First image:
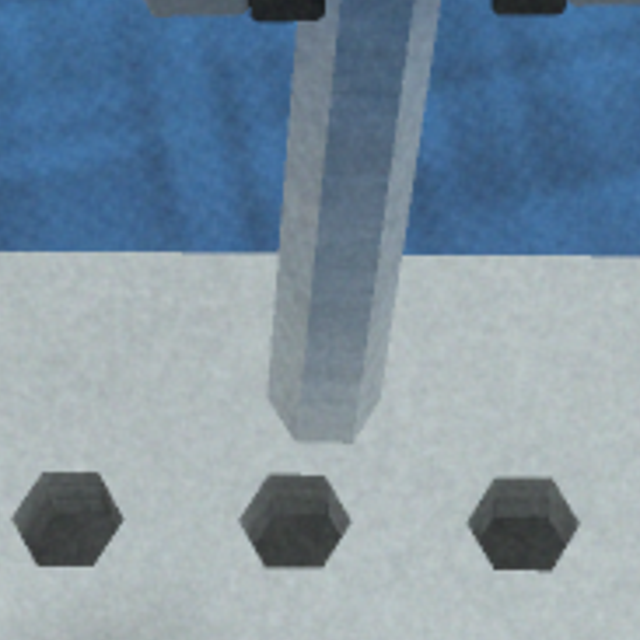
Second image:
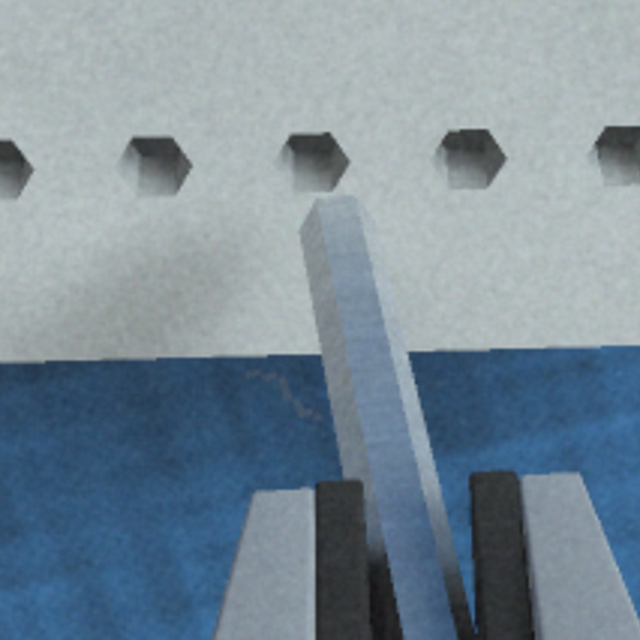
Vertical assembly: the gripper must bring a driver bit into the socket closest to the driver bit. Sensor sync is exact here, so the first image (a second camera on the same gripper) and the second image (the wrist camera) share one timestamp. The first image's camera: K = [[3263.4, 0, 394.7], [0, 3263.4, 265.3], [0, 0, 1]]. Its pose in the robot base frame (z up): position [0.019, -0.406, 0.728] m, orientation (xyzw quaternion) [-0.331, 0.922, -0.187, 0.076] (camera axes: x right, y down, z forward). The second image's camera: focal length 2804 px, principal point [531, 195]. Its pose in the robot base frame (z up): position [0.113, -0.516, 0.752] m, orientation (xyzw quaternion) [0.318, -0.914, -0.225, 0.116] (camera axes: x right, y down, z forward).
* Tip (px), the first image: [323, 401]
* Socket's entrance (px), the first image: [295, 521]
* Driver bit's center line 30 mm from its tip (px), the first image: [363, 53]
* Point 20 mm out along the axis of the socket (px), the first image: [274, 369]
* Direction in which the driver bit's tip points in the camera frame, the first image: [-0.07, 0.47, 0.88]
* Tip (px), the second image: [337, 225]
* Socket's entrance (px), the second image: [311, 163]
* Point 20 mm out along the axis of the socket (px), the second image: [311, 311]
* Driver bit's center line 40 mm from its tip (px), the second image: [403, 538]
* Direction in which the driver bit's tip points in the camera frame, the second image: [-0.15, -0.41, 0.90]
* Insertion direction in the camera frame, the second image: [-0.07, -0.49, 0.87]
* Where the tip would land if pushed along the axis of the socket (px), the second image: [336, 141]
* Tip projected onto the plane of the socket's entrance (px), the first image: [332, 488]
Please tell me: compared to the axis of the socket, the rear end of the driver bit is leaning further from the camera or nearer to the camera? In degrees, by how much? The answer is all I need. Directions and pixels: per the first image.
Further, 4.0 deg
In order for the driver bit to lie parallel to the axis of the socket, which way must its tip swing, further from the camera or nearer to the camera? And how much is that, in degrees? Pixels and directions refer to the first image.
Further, 4.0 deg
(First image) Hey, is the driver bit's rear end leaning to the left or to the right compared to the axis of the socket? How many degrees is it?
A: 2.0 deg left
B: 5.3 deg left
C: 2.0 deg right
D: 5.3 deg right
D
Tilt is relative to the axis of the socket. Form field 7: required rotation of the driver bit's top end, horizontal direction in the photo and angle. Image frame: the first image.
Left, 5.3°
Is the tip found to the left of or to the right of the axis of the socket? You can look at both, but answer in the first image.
Right
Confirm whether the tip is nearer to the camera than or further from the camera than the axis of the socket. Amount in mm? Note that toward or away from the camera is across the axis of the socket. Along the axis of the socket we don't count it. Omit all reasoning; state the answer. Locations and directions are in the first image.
Further, 1 mm
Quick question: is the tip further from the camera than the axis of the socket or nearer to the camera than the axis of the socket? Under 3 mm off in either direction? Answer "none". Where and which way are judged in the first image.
none
